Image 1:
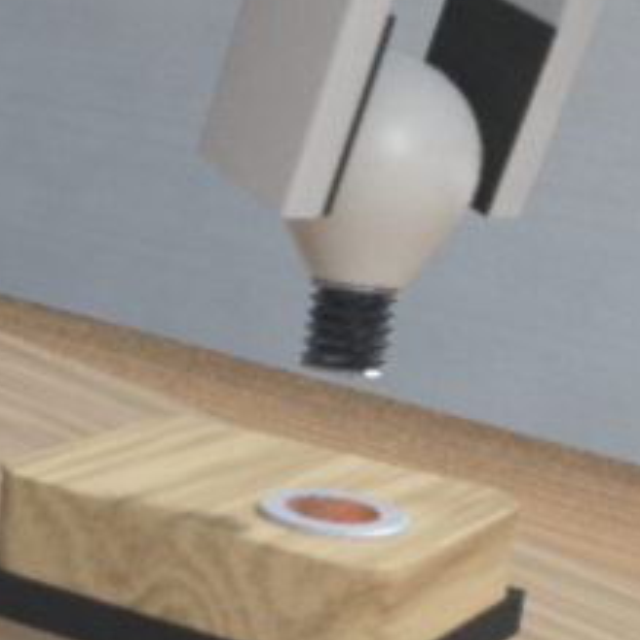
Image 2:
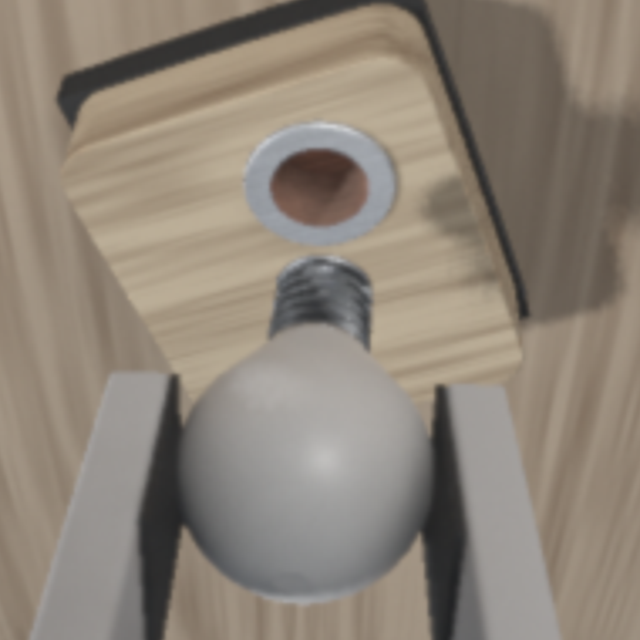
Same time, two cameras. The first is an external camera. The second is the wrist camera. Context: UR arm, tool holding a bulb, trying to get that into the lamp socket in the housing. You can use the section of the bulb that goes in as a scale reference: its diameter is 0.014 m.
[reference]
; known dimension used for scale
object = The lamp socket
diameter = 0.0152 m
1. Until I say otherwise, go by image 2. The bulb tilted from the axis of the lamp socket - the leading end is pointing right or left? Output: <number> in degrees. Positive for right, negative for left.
3.4

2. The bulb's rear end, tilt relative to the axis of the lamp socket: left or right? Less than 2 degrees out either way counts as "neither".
left

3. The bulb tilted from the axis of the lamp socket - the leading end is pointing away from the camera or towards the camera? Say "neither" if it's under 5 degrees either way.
neither

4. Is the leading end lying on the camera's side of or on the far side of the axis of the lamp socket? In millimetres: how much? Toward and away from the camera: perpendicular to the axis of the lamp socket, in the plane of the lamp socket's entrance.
far side, 0.6 mm

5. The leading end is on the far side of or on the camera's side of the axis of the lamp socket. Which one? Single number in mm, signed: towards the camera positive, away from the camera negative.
-0.6

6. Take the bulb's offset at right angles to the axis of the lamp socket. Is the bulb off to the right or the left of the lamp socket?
It's off to the right.
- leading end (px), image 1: (342, 371)
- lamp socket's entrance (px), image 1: (332, 509)
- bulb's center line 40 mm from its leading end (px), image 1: (379, 107)
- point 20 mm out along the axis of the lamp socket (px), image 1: (349, 385)
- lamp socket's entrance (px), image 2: (319, 188)
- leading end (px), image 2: (325, 287)
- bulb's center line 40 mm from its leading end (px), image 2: (298, 525)
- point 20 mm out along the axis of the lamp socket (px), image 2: (316, 274)
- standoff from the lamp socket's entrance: 22.1 mm
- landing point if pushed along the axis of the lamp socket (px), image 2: (327, 191)
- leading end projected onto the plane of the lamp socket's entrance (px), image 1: (324, 509)
